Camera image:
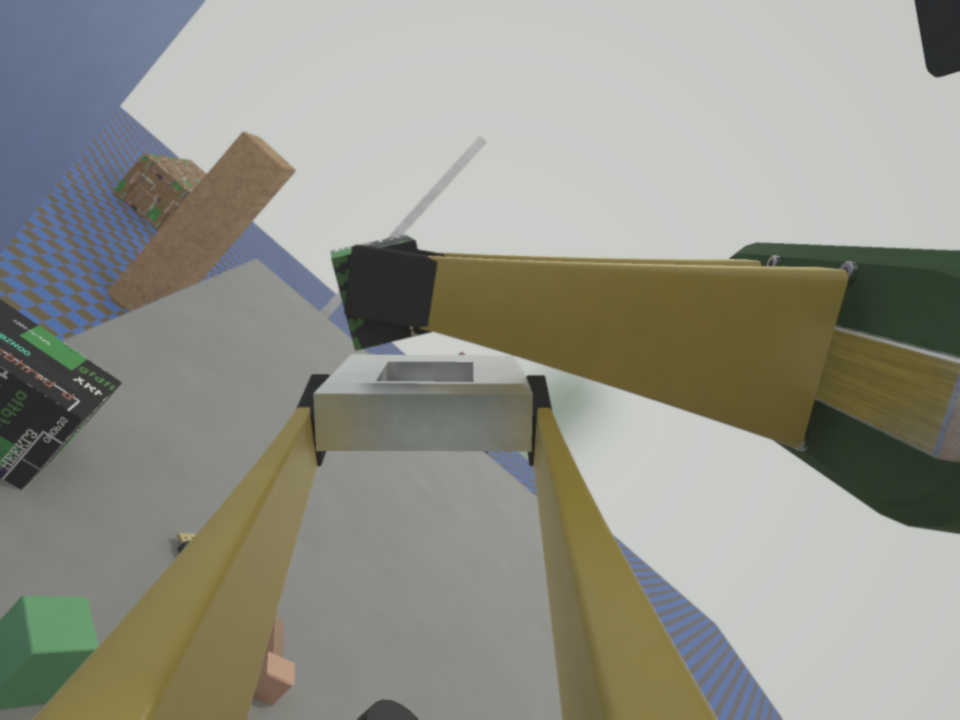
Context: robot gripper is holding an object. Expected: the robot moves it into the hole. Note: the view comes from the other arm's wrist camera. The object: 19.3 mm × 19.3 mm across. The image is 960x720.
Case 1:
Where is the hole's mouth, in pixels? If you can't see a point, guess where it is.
(427,370)

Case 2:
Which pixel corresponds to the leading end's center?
(392,332)

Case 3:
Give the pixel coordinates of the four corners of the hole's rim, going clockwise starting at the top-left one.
(387,361), (473,361), (473,381), (375,381)

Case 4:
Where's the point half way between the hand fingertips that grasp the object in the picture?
(360,275)

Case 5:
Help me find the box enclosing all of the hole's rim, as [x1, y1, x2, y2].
[375, 361, 473, 381]

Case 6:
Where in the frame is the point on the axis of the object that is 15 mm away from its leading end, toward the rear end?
(377,273)

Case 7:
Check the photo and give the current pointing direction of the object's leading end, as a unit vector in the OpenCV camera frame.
[0.19, 0.94, 0.30]

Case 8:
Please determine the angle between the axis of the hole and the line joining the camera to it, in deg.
77.4°

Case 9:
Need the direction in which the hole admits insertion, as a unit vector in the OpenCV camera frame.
[-0.01, 0.98, 0.20]

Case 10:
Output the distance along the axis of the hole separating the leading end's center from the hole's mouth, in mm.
10.2 mm

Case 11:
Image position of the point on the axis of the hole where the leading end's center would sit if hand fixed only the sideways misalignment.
(427,331)

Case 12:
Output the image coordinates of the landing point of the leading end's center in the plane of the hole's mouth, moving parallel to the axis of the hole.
(393,372)

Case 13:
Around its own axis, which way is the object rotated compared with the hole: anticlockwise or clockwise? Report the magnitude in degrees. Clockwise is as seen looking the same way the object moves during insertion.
anticlockwise, 11.8°

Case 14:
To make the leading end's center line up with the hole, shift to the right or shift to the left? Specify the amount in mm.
right, 8.7 mm

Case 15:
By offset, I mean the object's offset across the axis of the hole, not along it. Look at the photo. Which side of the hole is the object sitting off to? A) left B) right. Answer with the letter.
A

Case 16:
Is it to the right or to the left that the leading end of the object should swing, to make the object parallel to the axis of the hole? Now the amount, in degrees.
left, 11.9°

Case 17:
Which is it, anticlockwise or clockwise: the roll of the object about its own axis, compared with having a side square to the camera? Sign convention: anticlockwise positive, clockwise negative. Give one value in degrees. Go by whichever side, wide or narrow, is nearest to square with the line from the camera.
2.3

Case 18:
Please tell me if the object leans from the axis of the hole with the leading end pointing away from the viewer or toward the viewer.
away

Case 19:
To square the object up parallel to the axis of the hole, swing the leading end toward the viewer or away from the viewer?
toward

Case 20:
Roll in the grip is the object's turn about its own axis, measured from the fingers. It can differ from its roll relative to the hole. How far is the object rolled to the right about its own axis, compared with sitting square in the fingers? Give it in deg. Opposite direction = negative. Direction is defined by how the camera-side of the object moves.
11.2
